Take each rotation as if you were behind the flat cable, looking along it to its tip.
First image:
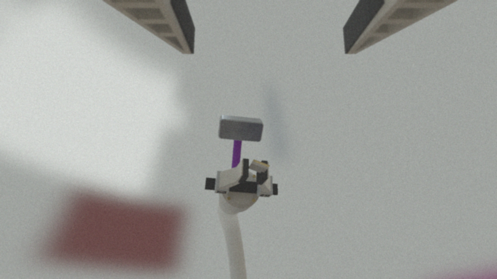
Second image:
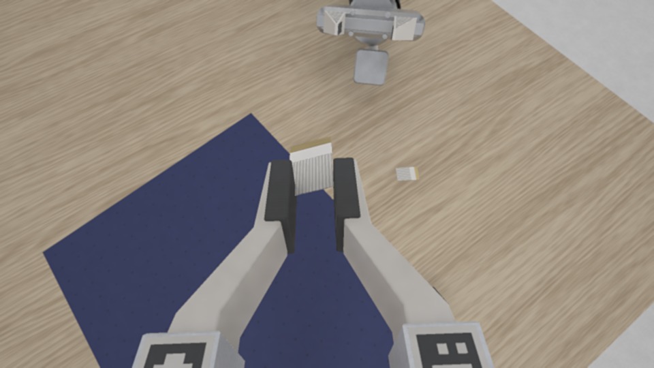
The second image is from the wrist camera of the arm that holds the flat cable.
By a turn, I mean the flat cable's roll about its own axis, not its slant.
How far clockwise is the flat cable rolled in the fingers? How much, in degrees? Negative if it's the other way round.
-16
